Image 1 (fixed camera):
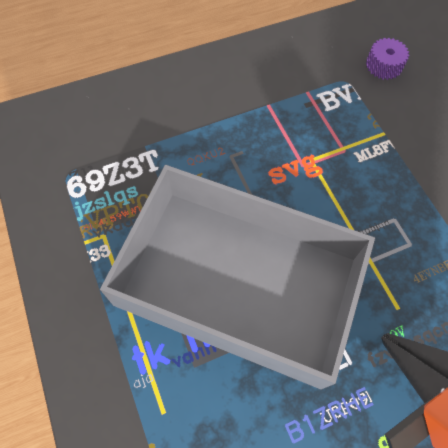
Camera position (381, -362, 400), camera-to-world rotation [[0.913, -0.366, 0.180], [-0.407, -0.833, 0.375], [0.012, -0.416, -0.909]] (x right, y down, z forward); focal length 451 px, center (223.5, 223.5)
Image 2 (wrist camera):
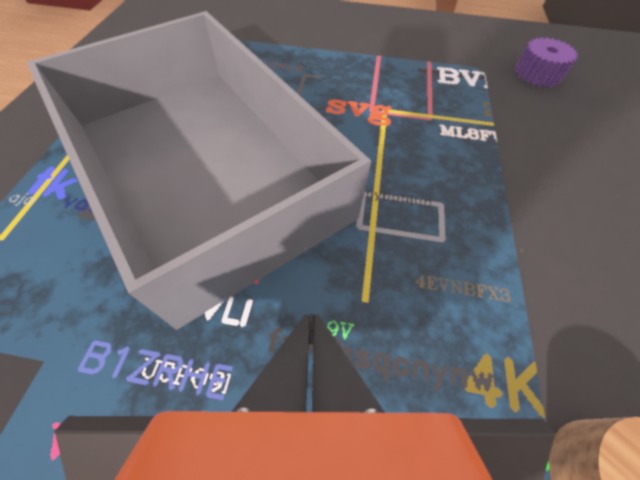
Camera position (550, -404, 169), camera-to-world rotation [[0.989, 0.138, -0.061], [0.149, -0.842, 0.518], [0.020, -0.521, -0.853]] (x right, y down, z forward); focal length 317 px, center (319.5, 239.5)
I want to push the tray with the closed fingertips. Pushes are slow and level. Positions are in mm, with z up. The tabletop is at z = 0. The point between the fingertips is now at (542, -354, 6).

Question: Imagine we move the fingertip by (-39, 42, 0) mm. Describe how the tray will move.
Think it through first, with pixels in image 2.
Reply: The push goes from (311, 320) to (258, 242).
In image 2, it goes mostly up.
The center of mass is at (198, 150). Projected to the push's height, it's at (203, 163).
The push's line passes through the center of mass.
Pushing up, through the center of mass, slides it with almost no turn.
Answer: It slides along with almost no turn.

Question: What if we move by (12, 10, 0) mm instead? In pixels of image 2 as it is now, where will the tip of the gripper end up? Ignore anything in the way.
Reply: (336, 305)
